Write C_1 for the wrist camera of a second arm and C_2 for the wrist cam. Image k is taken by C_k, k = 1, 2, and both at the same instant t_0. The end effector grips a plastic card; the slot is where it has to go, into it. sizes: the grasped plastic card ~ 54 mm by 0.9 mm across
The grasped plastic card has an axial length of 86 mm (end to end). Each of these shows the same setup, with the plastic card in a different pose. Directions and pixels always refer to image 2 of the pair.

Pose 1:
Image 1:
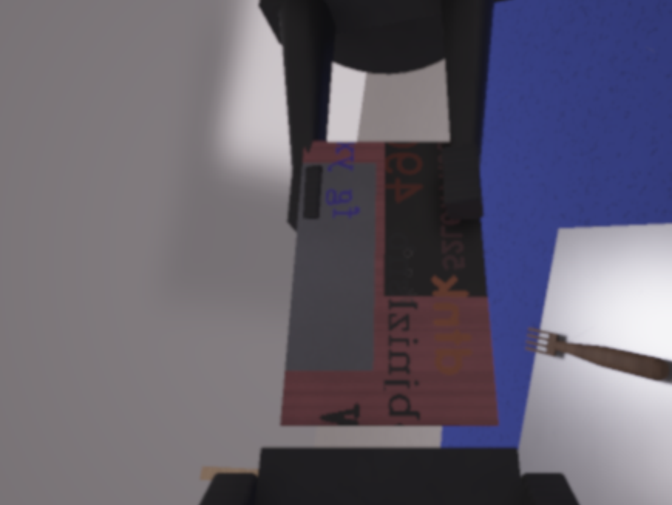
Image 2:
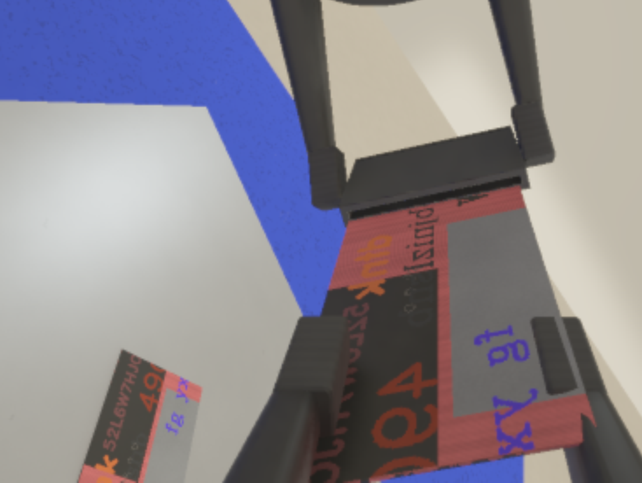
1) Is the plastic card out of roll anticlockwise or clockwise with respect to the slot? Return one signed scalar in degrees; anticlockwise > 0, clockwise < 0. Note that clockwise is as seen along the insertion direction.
0
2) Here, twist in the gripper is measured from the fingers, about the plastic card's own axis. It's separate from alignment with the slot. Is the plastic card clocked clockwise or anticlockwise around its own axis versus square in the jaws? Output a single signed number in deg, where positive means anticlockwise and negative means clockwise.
13
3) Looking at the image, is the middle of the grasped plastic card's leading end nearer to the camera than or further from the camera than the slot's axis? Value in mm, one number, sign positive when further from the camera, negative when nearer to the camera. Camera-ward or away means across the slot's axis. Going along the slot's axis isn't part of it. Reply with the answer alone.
-0.2
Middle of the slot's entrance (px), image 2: (434, 198)

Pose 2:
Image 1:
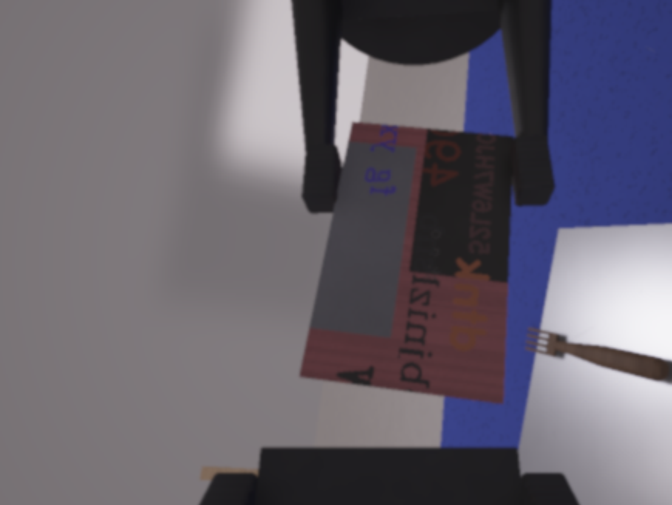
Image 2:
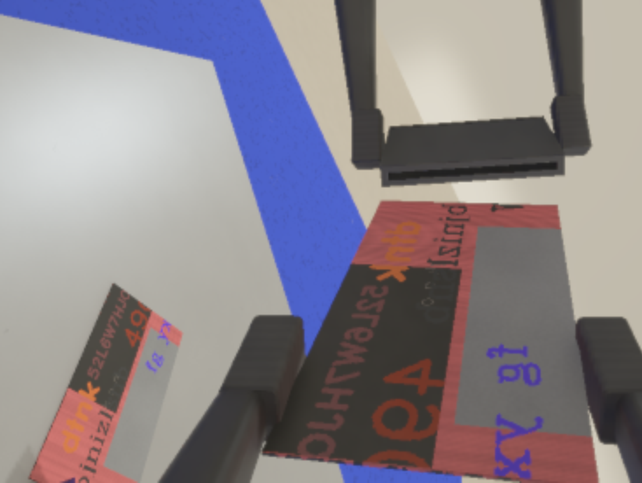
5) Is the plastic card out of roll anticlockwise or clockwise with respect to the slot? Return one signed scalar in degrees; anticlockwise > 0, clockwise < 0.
-2
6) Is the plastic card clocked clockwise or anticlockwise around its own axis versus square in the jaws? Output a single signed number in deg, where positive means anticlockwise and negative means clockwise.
2
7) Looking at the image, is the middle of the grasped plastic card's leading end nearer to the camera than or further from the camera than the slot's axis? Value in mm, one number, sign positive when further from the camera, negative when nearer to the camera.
3.8
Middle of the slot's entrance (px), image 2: (472, 171)

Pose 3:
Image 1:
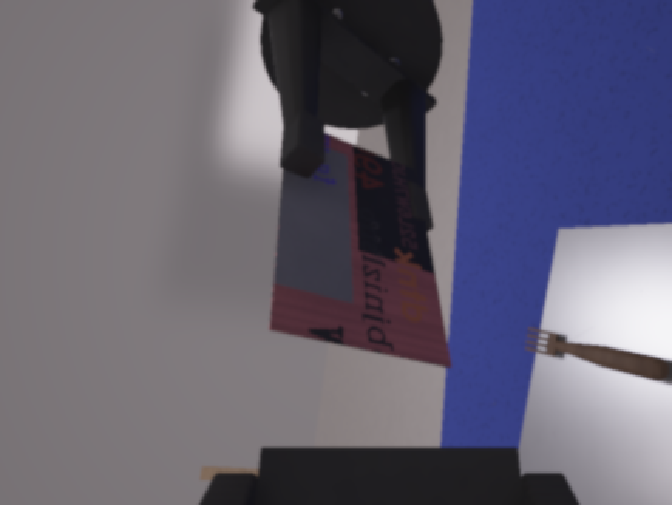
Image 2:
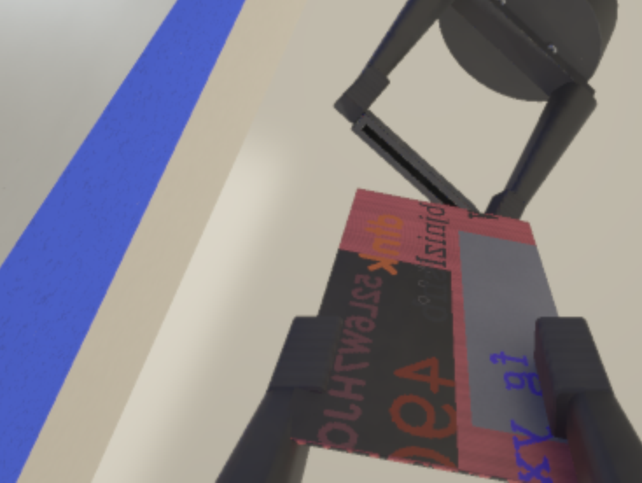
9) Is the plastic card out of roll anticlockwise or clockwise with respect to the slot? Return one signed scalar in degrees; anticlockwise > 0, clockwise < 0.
31
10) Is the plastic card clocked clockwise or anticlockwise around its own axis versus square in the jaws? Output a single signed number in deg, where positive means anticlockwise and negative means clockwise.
-12
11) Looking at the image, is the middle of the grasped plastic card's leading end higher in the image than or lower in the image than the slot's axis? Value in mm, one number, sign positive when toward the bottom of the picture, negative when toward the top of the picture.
3.6
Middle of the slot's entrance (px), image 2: (422, 179)

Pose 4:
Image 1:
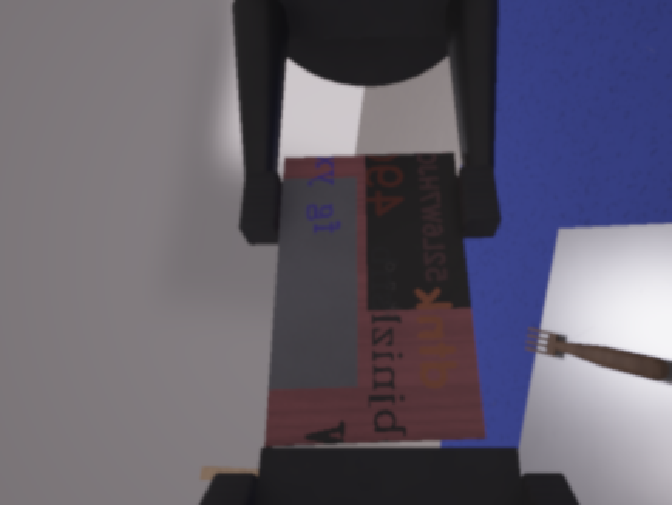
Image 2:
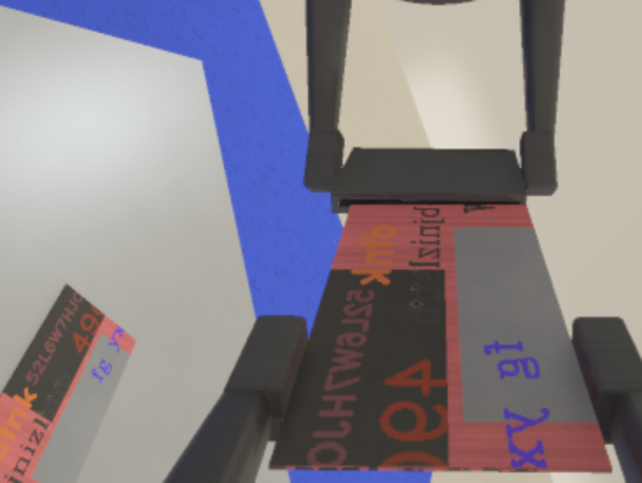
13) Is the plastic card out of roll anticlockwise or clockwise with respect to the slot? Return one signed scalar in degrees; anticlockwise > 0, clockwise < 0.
0
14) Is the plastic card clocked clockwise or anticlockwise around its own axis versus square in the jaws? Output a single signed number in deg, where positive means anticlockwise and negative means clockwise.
0
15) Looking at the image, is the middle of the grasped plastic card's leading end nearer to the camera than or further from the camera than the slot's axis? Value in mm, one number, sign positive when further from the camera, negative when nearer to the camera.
-0.4
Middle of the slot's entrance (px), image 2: (428, 204)
